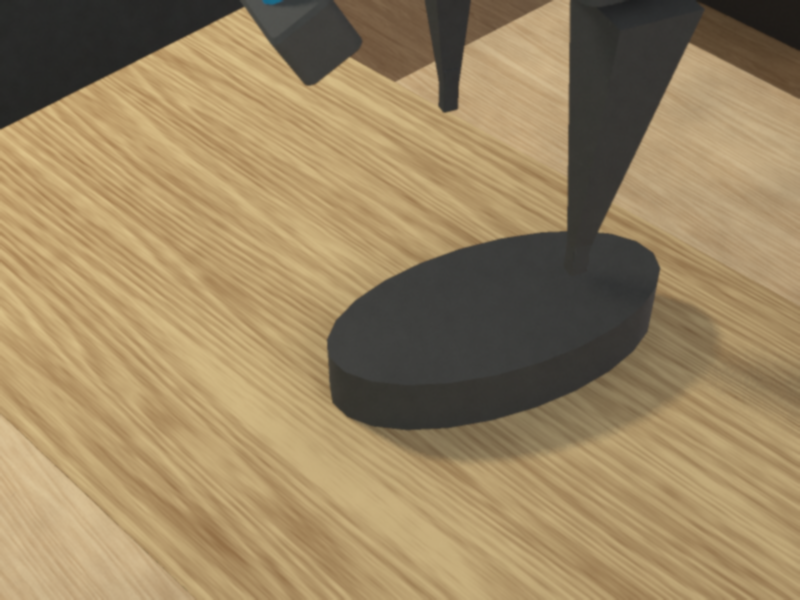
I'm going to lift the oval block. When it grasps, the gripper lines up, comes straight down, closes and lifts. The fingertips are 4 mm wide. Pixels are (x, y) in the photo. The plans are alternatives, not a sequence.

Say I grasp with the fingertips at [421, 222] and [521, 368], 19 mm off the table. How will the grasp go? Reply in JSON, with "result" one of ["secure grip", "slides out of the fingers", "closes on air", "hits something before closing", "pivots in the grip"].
{"result": "hits something before closing"}

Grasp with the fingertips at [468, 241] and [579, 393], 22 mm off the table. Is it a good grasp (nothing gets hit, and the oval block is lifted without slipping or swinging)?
Yes.

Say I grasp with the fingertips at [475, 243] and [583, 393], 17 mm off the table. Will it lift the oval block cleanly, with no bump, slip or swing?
Yes.

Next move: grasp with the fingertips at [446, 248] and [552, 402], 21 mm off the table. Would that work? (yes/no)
yes

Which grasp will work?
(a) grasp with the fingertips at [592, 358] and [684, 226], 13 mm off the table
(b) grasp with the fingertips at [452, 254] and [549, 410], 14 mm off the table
(b)

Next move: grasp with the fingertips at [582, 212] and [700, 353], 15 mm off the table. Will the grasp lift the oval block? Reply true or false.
false

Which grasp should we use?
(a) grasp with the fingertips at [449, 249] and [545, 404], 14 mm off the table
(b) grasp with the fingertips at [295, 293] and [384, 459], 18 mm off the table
(a)

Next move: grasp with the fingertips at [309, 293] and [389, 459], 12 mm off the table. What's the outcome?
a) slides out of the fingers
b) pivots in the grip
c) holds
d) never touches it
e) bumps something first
a

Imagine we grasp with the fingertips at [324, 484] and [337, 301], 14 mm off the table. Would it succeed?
No

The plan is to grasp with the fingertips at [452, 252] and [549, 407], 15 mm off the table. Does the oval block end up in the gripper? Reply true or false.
true
